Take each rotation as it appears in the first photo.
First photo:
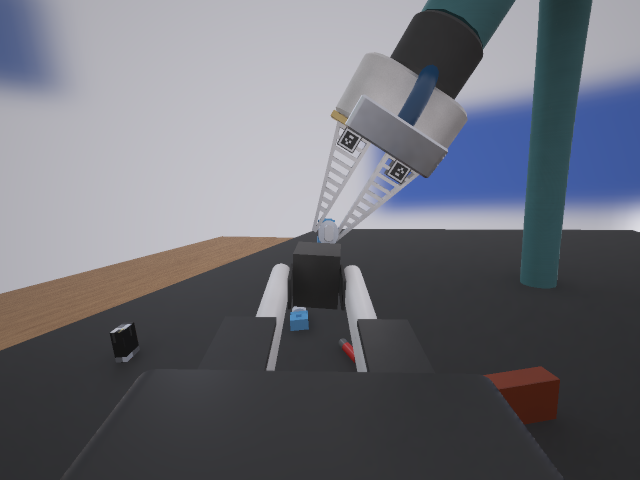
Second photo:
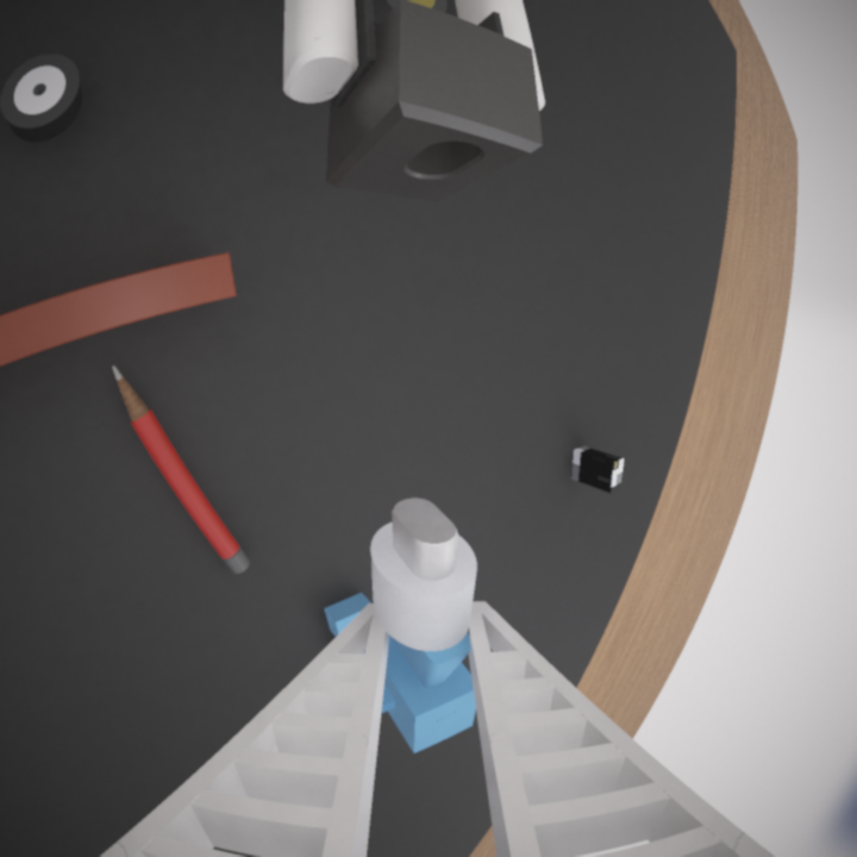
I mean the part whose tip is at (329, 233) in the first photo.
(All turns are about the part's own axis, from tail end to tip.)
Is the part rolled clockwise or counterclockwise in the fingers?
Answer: Counterclockwise
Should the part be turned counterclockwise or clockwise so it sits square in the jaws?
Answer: Clockwise
